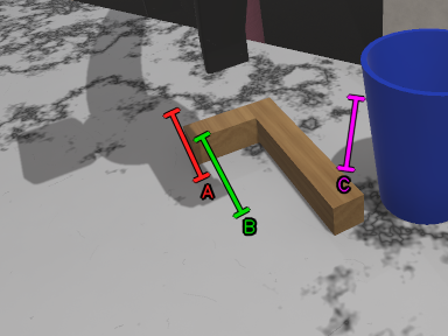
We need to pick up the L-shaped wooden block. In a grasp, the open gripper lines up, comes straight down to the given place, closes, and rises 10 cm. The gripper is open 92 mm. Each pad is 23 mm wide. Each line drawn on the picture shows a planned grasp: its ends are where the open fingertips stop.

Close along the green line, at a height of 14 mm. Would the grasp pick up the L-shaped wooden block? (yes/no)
no
